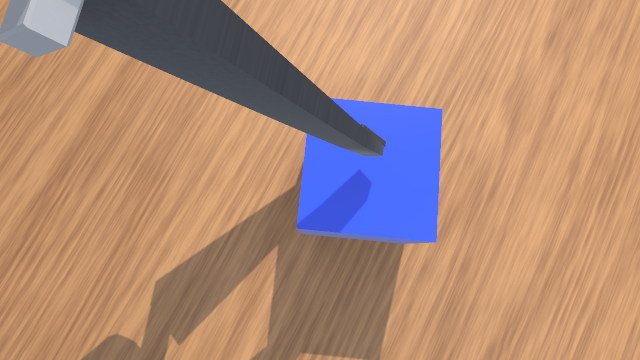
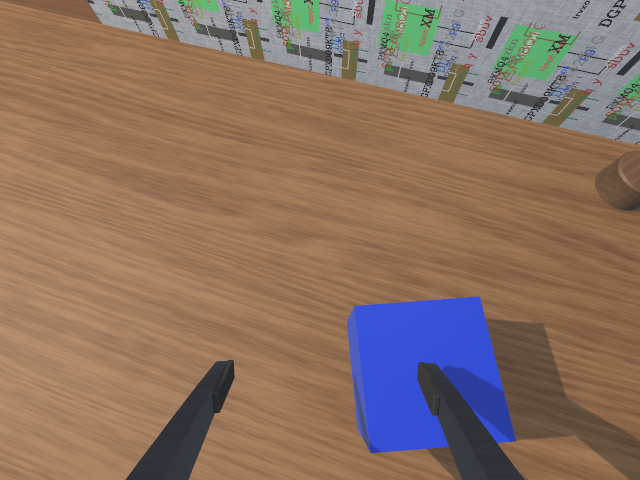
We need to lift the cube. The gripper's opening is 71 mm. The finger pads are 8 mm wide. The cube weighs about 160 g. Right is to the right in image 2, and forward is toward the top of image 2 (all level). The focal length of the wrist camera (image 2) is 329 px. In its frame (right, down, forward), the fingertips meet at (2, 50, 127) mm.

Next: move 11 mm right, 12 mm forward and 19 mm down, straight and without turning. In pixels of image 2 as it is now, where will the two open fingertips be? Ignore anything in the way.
(272, 338) and (428, 340)

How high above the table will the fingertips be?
48 mm

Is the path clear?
No

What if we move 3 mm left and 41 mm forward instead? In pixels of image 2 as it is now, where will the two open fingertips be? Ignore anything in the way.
(235, 267) and (399, 267)

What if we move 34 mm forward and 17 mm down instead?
(250, 291) and (400, 292)

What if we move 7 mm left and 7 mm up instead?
(211, 368) and (404, 370)

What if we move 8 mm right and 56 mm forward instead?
(264, 235) and (422, 235)

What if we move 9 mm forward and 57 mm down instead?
(262, 351) and (389, 353)

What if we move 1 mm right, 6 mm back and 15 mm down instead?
(245, 383) and (413, 385)

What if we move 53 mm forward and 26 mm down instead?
(257, 258) and (393, 259)

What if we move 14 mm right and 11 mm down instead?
(274, 368) and (444, 370)
